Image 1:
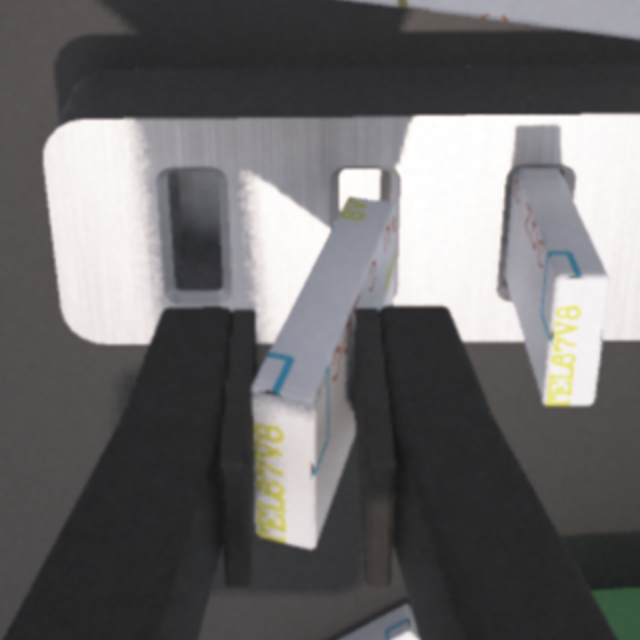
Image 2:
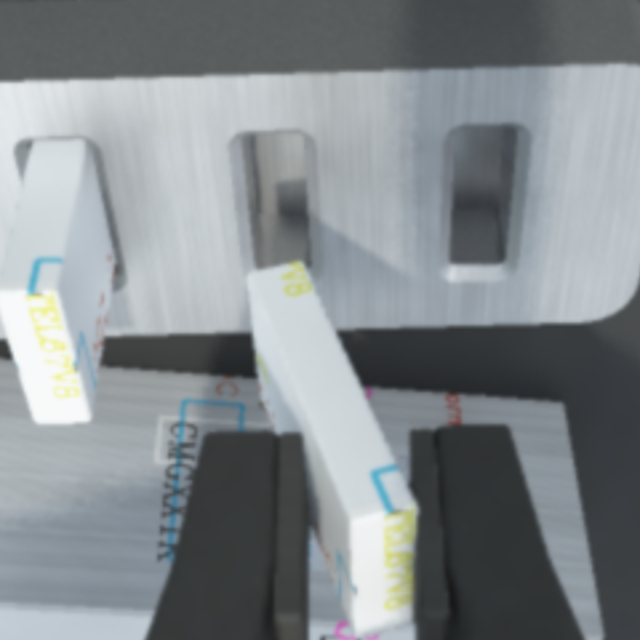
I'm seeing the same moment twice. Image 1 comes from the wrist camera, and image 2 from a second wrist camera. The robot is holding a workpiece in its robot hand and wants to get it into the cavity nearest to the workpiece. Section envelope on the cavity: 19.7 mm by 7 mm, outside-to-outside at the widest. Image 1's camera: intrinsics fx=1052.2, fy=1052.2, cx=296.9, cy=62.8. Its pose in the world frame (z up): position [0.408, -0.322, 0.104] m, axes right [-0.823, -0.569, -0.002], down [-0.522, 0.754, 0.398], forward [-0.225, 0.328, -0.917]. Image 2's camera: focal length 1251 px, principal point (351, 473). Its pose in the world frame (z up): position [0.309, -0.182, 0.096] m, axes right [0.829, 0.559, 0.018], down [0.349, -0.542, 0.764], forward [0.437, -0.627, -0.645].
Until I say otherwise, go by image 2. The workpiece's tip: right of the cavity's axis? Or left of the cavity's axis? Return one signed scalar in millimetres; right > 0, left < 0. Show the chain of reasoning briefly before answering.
Leading end at (280, 331), cavity at (277, 213)
Gap along the axis ≈ 14.2 mm
Pushed straight in, it lands at (282, 248)
Its miss has a component of 5.7 px right
Scale that way ≈ 8.54 px/mm
Offset = 5.7 / 8.54 = 0.7 mm
Final answer: +0.7

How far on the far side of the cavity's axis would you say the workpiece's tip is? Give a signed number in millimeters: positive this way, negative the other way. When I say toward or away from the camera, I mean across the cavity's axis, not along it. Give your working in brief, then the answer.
Image 2: leading end at (280, 331), cavity at (277, 213)
Image 1: leading end at (370, 263), cavity at (365, 236)
Let g be the gap along the axis, d the offset away from image 2's camera, and s the offset to the right in image 2
s ≈ 0.7 mm
In image 2 it looks 12.9 mm out along the axis: 0.62 g + 0.79 d = 12.9
In image 1 it looks 3.3 mm out along the axis: 0.54 g - 0.82 d - 0.16 s = 3.3
Solving: g = 14.2 mm, d = 5.2 mm
Final answer: +5.2

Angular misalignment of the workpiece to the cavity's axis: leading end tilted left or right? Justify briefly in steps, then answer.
Leading end at (280, 331)
30 mm back along its center line: (365, 531)
If it were straight, that would be at (274, 547)
The difference has a component of 90.6 px right
At about 10.37 px/mm, that's 90.6 / 10.37 = 8.7 mm
Its back end leans asin(8.7 / 30) = 17° that way, so its leading end points left
Final answer: left

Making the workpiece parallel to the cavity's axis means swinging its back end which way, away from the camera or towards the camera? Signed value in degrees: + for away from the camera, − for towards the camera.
+2
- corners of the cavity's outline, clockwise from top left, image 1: (340, 174), (392, 174), (388, 295), (339, 295)
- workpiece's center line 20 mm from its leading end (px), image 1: (327, 365)
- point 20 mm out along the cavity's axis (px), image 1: (374, 326)
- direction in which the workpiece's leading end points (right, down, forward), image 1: [0.29, -0.39, 0.87]
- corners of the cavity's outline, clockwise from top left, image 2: (240, 141), (303, 139), (311, 277), (254, 279)
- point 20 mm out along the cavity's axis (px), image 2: (274, 332)
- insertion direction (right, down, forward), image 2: [-0.02, -0.76, 0.64]
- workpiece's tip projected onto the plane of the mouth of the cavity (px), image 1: (364, 204)

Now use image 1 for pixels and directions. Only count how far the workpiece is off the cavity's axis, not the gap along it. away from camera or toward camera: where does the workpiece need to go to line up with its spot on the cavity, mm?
away from camera, 5.3 mm

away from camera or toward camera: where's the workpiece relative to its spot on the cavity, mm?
toward camera, 5.3 mm
